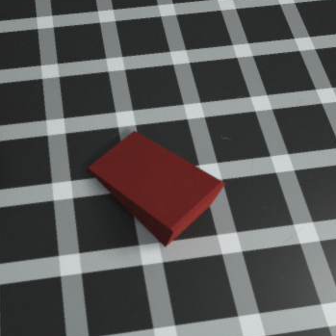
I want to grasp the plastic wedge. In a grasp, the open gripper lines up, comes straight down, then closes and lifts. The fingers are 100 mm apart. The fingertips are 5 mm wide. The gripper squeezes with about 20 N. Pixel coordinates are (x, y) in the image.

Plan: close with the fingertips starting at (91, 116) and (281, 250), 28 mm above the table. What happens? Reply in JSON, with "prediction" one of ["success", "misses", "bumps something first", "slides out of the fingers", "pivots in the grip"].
{"prediction": "misses"}
